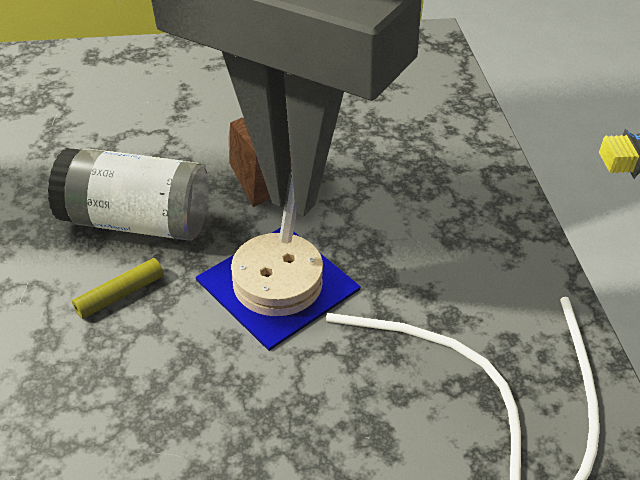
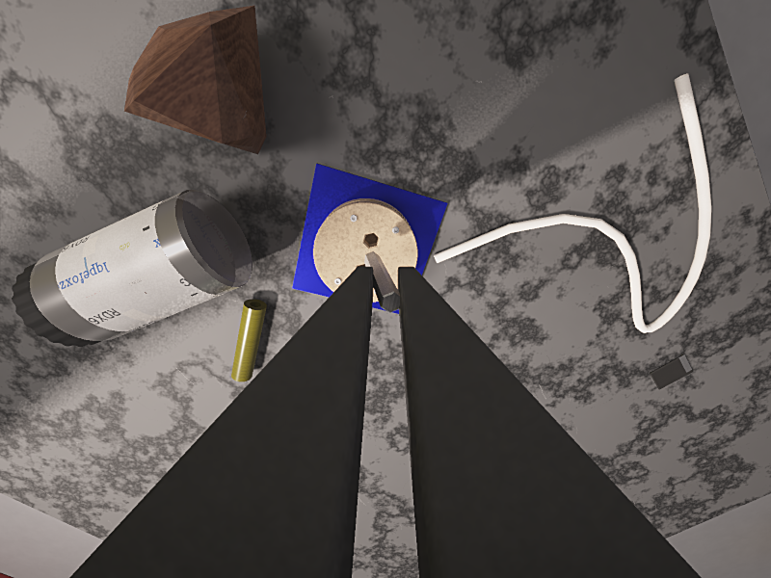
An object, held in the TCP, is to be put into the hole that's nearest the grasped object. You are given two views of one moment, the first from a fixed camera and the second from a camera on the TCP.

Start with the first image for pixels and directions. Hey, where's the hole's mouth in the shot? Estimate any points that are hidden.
(289, 257)
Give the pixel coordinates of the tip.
(285, 239)
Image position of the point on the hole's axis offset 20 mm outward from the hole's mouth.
(289, 237)
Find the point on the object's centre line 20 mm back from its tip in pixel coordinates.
(289, 218)
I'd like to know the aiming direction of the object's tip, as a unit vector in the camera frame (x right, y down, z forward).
[-0.14, 0.68, 0.72]
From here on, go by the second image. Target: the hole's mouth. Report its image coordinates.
(371, 240)
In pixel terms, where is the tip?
(371, 258)
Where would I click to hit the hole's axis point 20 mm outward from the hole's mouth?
(371, 250)
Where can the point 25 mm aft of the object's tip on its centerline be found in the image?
(378, 273)
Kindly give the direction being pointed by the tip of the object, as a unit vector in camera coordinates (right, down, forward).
[-0.16, -0.36, 0.92]
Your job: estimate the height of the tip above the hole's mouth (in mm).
21.2
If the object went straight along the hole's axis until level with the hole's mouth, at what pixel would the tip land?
(371, 247)
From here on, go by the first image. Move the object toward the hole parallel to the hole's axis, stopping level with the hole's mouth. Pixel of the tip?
(286, 261)
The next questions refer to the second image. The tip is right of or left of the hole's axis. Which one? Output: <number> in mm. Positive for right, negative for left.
0.2
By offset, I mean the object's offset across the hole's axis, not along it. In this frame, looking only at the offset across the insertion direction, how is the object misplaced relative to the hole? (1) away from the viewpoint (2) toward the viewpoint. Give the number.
1
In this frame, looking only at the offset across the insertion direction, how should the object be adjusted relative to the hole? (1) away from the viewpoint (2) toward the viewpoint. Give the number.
2
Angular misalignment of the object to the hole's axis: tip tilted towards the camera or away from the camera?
away
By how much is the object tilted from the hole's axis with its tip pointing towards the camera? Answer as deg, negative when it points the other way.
-3
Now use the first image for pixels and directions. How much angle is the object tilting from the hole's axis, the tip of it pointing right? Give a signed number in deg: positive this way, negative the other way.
-7
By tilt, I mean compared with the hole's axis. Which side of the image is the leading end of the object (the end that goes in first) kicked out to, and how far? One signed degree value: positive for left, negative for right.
7°
